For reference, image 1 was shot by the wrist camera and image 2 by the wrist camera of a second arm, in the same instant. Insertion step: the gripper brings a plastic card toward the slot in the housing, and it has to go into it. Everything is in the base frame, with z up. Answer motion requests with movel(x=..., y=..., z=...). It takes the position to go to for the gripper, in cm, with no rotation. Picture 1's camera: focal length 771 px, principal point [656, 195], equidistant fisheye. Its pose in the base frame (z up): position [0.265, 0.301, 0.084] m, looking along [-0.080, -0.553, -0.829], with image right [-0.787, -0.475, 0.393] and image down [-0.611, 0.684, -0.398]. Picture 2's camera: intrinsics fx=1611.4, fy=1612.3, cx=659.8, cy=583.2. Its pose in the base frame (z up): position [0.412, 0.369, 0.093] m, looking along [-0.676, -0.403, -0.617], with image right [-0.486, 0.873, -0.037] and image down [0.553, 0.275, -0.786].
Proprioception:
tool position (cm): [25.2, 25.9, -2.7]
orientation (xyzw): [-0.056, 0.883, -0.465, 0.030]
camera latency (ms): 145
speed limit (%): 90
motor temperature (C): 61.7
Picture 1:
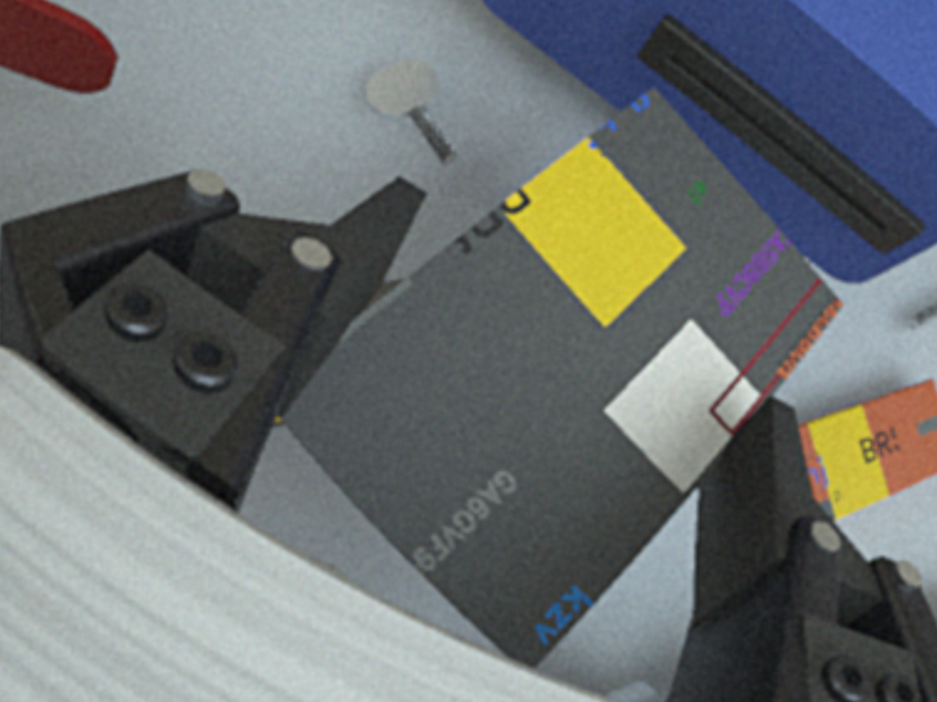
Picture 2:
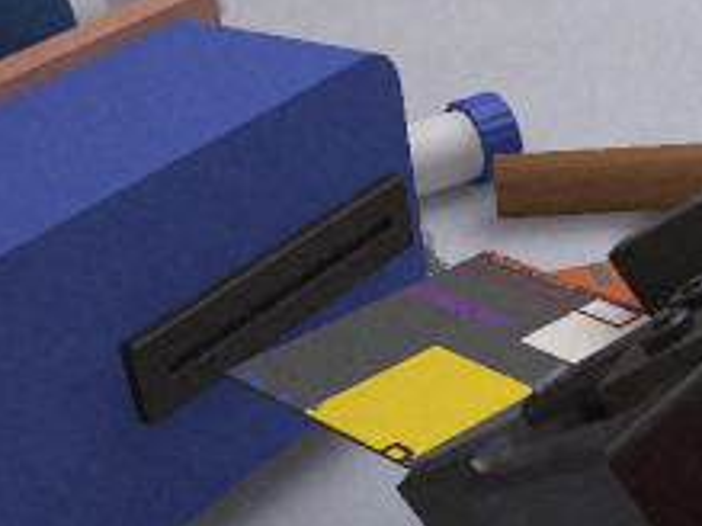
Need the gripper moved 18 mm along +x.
movel(x=27.0, y=25.9, z=-2.7)

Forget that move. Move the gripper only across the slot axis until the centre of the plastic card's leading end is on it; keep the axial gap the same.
movel(x=25.2, y=25.9, z=-2.7)
